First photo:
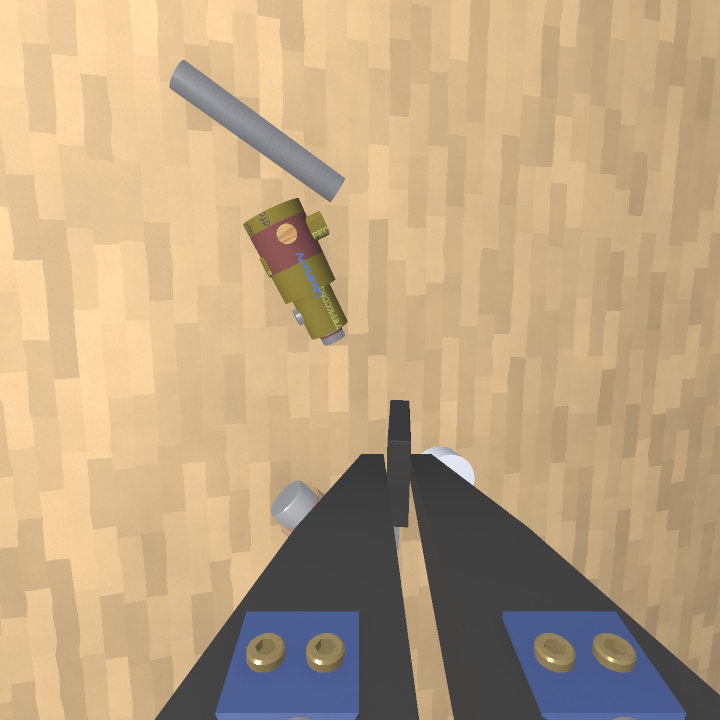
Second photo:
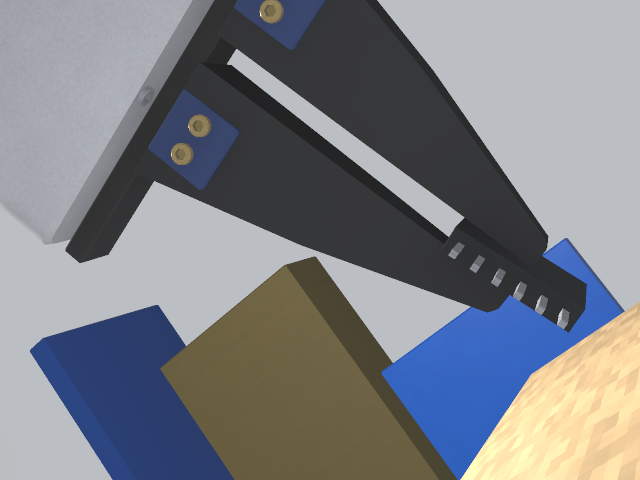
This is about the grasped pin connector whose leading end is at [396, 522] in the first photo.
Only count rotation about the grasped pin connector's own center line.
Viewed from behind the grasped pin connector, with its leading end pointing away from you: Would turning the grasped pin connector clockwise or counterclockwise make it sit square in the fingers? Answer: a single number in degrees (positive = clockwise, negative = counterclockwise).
-5

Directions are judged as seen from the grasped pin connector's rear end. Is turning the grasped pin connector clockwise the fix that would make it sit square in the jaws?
No

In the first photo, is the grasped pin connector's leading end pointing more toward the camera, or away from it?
Away

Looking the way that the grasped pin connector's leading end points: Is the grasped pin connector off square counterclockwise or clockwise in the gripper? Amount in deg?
Clockwise, 5 degrees
